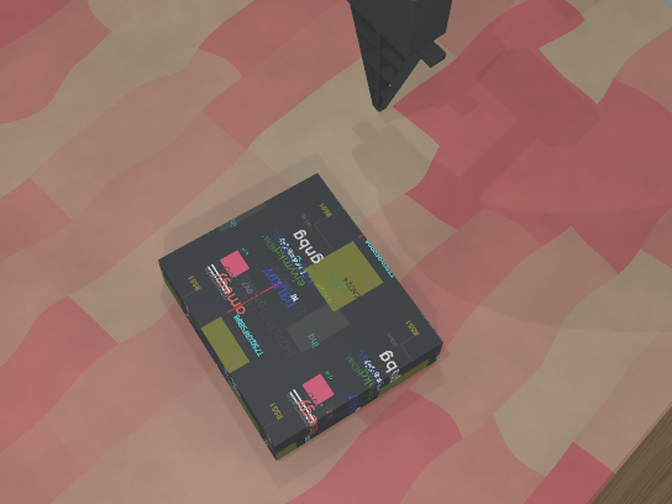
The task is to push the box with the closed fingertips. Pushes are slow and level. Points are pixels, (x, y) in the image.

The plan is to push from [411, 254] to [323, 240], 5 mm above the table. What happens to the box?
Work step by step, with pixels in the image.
In the image, it goes mostly left.
The center of mass is at [297, 310]. Projected to the push's height, it's at [297, 317].
The push's line passes above the center of mass.
Pushing left, above the center of mass, turns it counterclockwise.
Answer: It slides, and turns counterclockwise by about 15° (seen from above).
